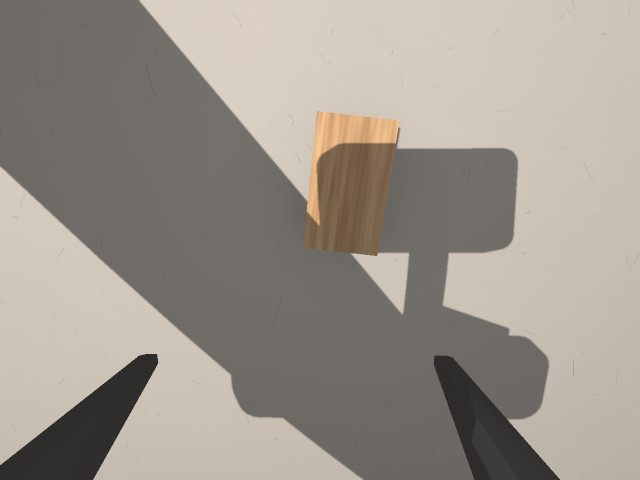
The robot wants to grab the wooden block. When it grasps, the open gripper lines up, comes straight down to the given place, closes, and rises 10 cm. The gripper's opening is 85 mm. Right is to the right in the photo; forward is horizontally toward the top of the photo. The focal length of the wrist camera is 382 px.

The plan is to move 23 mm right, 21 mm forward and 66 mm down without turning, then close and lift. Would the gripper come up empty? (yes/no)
no
